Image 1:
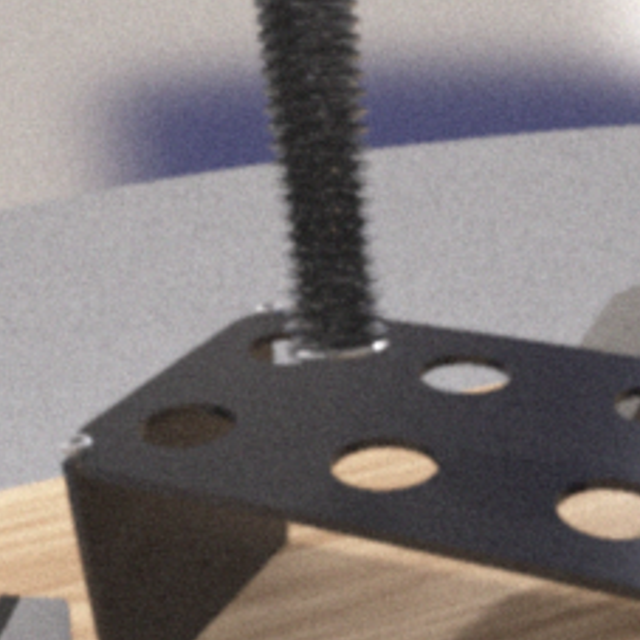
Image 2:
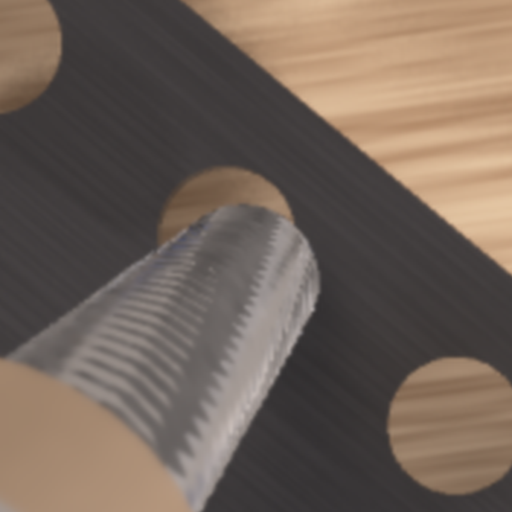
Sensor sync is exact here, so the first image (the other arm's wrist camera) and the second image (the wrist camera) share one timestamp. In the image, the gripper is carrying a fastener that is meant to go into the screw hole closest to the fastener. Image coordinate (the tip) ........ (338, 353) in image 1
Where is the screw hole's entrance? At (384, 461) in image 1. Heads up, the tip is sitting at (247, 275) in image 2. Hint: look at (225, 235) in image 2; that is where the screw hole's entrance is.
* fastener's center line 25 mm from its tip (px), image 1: (326, 221)
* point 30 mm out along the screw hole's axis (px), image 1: (379, 315)
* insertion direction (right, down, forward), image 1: [0.06, 0.85, 0.53]
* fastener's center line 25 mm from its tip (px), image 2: (212, 315)
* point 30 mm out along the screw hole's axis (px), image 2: (186, 206)
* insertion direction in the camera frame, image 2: [0.02, -0.07, 1.00]
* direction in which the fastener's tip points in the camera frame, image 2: [0.05, -0.34, 0.94]
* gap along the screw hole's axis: 20 mm
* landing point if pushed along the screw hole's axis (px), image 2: (267, 287)
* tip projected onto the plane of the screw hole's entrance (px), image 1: (343, 448)
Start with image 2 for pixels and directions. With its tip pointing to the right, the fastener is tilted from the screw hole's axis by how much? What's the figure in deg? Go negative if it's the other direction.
+1
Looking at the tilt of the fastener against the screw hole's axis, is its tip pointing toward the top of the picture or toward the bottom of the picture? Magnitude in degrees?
up, 16 degrees
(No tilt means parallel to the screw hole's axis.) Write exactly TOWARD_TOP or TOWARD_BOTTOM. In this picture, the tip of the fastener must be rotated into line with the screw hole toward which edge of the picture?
TOWARD_BOTTOM
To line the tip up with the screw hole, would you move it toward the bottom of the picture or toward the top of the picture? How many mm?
up, 8 mm
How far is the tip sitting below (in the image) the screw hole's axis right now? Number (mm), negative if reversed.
+8
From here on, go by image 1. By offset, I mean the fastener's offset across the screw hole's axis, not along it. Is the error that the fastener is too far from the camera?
Yes
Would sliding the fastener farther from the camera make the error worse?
Yes
